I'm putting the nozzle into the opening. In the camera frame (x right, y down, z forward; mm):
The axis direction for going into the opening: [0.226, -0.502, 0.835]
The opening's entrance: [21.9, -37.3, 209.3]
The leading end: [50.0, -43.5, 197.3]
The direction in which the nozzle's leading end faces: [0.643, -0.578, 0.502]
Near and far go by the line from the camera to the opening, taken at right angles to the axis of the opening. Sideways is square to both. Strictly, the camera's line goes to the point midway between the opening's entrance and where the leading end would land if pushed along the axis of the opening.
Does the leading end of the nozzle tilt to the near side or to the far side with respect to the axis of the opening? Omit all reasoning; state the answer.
Near side
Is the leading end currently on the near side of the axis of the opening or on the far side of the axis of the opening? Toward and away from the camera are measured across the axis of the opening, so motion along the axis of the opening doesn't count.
Near side
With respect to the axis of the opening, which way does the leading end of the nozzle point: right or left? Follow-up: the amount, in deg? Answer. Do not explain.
25° right
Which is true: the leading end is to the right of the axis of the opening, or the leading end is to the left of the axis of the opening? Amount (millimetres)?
27.3 mm right
